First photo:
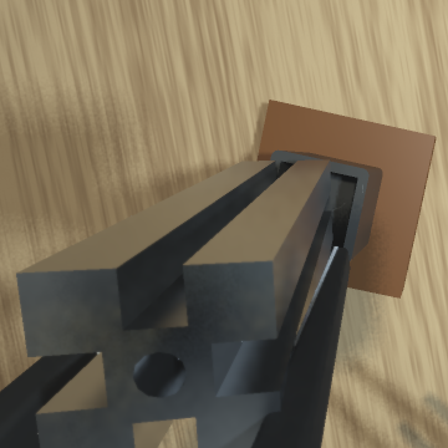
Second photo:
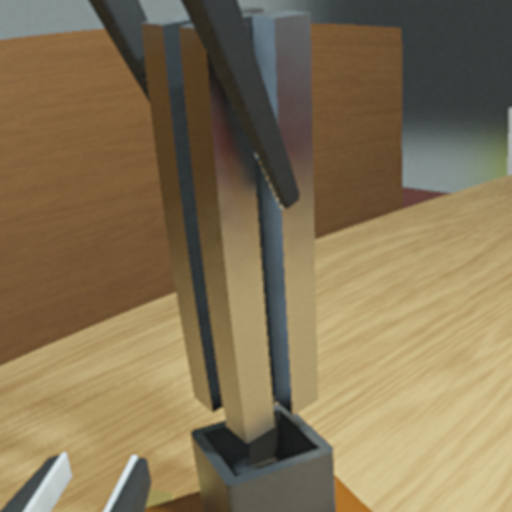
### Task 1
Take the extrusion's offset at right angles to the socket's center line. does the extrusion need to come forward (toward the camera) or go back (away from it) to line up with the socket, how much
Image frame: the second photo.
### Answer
forward, 5.7 mm
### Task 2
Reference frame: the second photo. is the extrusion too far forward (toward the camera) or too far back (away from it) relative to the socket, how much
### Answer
too far back, 5.7 mm
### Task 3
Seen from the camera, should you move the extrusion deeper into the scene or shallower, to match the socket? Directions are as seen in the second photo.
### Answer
Shallower
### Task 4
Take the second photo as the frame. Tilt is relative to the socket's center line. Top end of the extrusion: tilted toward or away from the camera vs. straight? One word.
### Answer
toward
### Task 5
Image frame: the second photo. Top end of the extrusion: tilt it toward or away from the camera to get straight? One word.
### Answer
away
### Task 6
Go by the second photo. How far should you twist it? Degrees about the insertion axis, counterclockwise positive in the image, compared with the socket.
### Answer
-13
